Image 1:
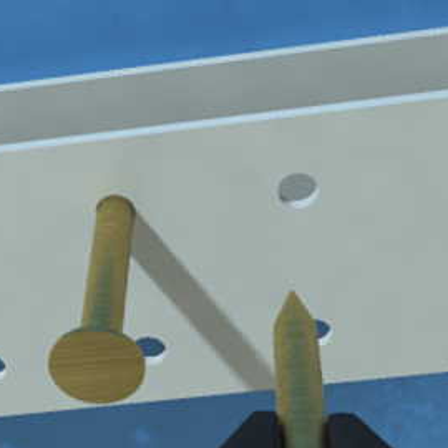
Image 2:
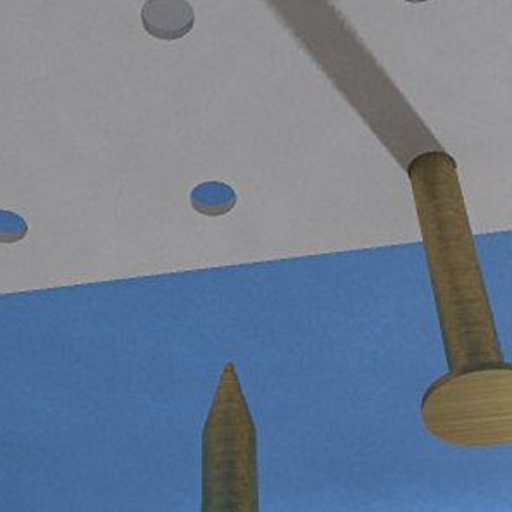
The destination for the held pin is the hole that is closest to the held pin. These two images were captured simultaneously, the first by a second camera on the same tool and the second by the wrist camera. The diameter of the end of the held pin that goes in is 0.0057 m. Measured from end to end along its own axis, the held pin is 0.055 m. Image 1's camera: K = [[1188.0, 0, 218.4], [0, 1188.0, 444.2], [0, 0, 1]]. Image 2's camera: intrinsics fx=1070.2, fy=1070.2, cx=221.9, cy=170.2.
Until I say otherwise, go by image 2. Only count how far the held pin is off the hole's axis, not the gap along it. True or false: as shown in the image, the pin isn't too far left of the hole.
True
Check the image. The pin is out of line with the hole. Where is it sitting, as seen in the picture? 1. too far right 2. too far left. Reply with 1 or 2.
1
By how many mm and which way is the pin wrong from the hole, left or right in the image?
2 mm right
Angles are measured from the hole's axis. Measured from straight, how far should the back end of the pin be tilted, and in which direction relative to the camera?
4.1°, toward the camera
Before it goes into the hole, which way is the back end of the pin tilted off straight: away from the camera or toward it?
The back end is tilted 4.1° away from the camera.
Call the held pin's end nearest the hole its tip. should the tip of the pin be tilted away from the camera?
yes
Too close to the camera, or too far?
Too far.
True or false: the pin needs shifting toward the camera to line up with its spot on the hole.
True
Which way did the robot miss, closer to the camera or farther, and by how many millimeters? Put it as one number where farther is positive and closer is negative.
+1 mm
